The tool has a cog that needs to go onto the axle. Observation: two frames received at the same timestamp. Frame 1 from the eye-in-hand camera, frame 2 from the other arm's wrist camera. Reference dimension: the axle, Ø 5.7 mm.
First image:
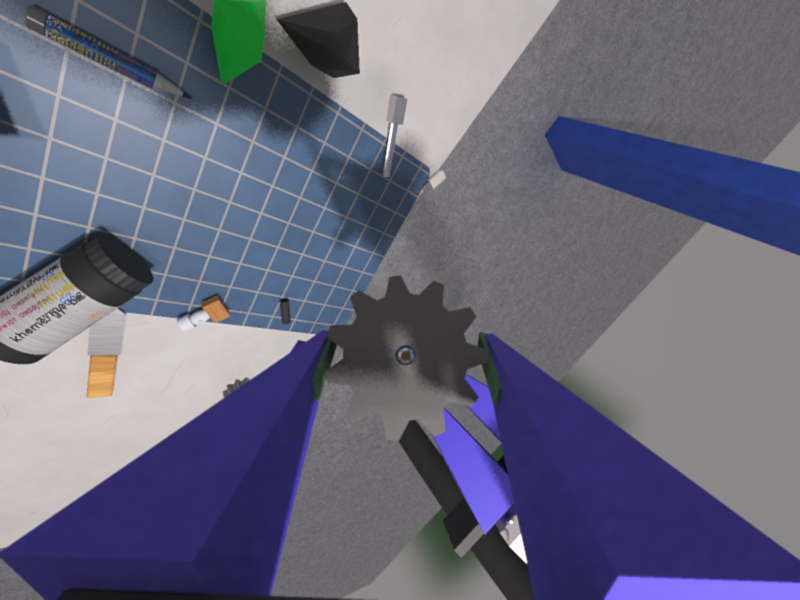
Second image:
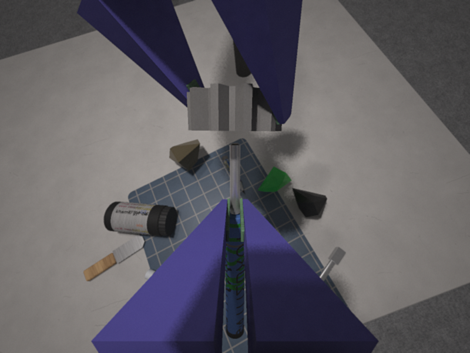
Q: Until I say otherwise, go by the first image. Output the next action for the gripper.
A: It's lined up and straight, so push it straight on.
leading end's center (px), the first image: [405, 355]
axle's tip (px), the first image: [405, 355]
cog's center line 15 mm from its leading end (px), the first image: [405, 355]
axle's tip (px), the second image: [235, 143]
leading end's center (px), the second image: [234, 130]
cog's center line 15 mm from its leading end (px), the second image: [235, 101]
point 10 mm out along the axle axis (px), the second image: [235, 124]
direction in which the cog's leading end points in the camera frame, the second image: [-0.01, 0.97, 0.23]
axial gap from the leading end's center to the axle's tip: 6.5 mm
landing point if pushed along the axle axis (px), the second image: [234, 143]
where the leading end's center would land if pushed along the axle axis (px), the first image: [405, 355]
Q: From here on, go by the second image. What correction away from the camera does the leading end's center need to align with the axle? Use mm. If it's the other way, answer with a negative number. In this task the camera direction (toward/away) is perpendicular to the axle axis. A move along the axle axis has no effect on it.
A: 0.0
